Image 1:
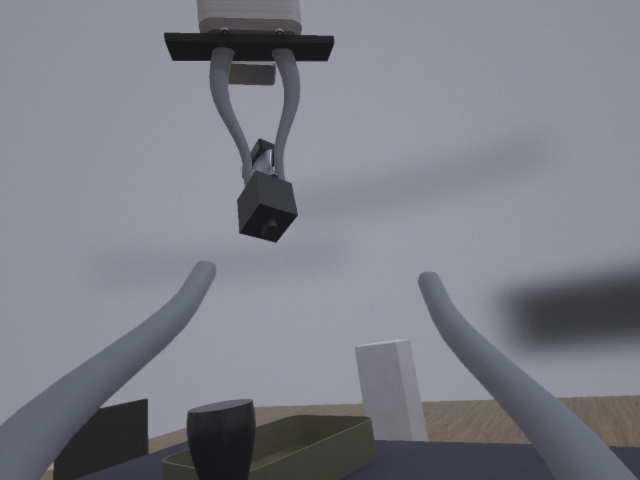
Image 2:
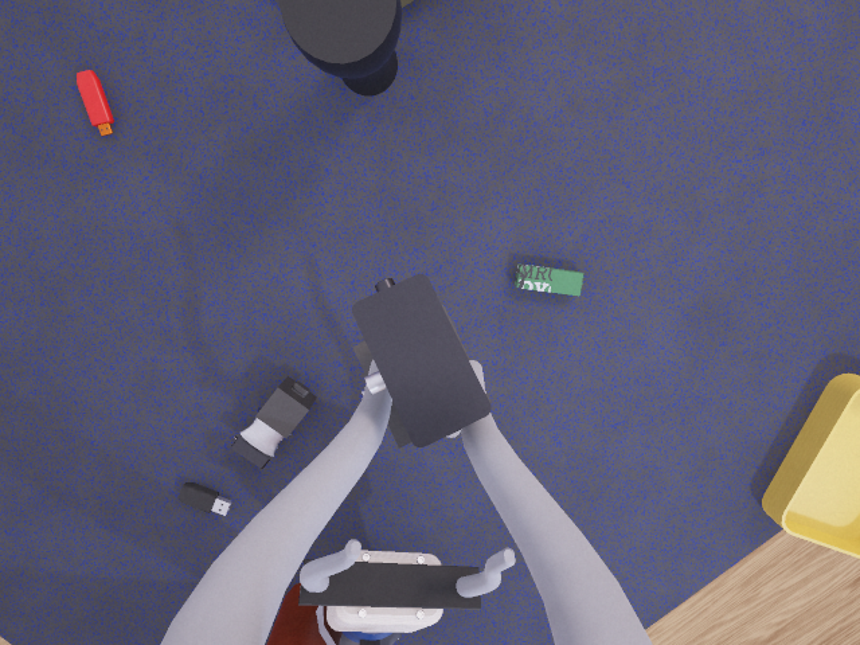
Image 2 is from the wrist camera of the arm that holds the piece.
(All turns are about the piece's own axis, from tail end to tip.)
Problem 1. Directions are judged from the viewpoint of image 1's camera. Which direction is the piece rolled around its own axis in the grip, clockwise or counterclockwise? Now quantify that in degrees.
clockwise, 28°
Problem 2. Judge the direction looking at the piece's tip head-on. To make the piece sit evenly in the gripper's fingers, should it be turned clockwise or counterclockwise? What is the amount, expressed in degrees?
counterclockwise, 28°
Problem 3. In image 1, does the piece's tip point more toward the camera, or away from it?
toward
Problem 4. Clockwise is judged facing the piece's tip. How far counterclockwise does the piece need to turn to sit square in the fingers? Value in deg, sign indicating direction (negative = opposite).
+28
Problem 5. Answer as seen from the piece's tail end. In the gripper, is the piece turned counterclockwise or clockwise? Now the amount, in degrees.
counterclockwise, 28°
